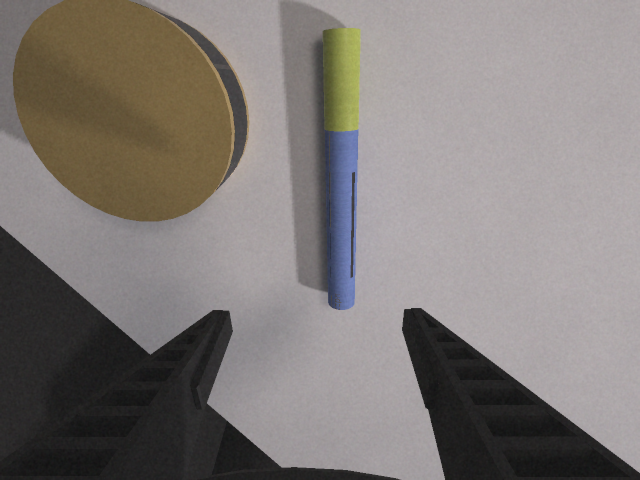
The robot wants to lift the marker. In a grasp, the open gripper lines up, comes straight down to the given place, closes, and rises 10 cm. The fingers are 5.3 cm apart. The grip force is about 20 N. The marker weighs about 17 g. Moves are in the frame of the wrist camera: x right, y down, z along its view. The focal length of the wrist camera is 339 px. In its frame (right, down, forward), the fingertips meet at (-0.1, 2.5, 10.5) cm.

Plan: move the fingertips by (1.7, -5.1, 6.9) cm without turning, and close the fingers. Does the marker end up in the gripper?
Yes.

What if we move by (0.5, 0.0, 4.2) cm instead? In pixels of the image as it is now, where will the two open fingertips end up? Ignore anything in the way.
(269, 297) and (391, 296)

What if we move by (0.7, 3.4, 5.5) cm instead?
(276, 364) and (388, 364)

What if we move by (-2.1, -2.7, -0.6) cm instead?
(156, 232) and (335, 229)

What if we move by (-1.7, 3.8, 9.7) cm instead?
(245, 345) and (333, 344)
